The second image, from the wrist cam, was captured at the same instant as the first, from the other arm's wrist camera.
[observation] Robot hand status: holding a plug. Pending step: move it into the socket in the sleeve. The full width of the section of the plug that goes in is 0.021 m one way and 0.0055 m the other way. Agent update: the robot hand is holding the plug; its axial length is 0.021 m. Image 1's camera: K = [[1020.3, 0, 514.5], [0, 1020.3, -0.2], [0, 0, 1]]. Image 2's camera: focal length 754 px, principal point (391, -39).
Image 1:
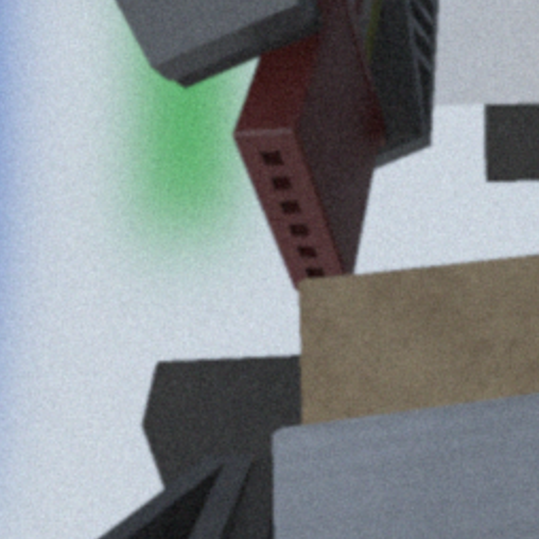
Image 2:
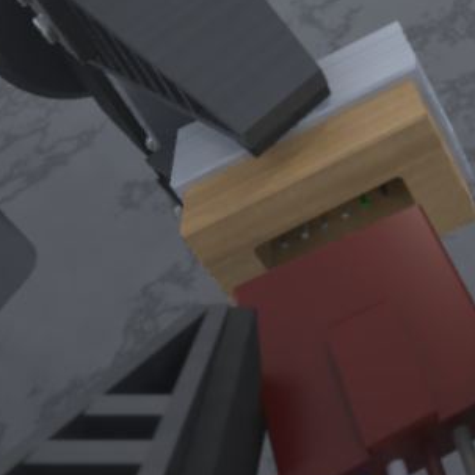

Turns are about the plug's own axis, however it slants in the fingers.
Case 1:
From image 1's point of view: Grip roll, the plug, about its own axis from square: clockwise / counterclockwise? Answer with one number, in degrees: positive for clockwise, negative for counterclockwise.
+9
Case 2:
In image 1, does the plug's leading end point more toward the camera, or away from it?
Toward
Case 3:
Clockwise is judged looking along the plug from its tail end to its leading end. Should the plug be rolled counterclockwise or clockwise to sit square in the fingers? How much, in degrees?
9° clockwise
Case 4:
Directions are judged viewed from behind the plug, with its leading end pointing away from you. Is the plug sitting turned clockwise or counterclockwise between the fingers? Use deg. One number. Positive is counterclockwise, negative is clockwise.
+9
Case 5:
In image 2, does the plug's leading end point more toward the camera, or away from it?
Away
